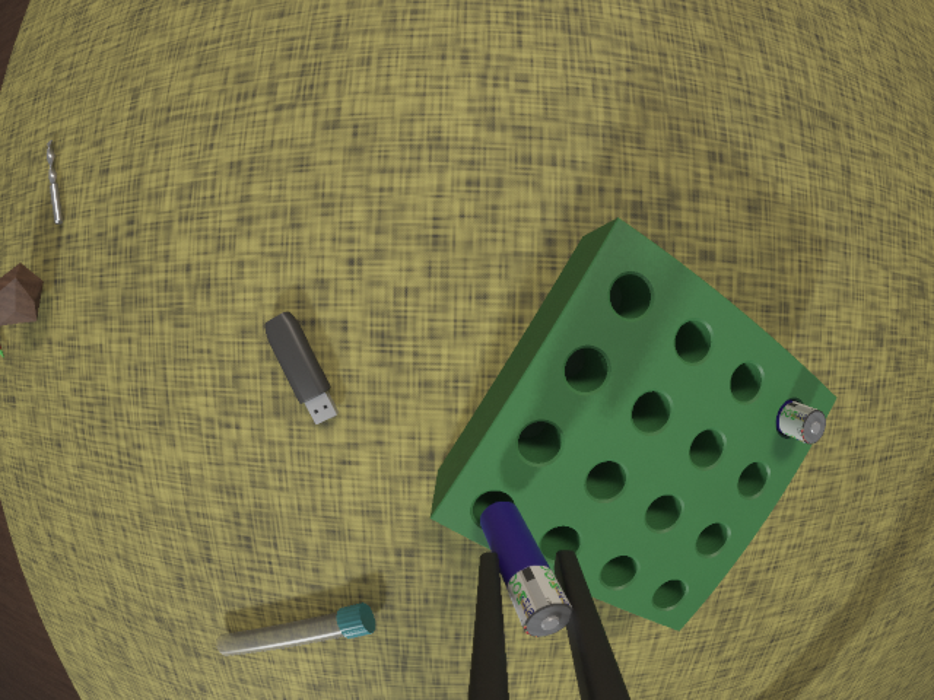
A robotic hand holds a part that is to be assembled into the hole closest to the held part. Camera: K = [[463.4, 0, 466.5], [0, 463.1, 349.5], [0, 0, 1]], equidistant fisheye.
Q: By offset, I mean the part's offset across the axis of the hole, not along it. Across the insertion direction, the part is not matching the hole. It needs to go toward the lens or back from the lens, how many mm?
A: Back from the lens, 1.9 mm.
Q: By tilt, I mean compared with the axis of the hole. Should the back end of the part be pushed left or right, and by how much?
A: Left, 11°
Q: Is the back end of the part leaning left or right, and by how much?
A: Right, 11°
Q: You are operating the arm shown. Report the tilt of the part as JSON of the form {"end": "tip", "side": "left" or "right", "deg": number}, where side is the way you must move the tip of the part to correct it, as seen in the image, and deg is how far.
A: {"end": "tip", "side": "right", "deg": 11}
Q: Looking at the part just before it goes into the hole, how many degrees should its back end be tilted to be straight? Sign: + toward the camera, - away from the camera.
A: +13°
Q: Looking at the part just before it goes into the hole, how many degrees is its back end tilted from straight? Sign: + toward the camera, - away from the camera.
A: -13°
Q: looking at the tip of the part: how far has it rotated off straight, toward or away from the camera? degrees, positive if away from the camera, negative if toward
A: -13°
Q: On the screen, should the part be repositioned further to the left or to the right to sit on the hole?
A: It should be repositioned further to the left.
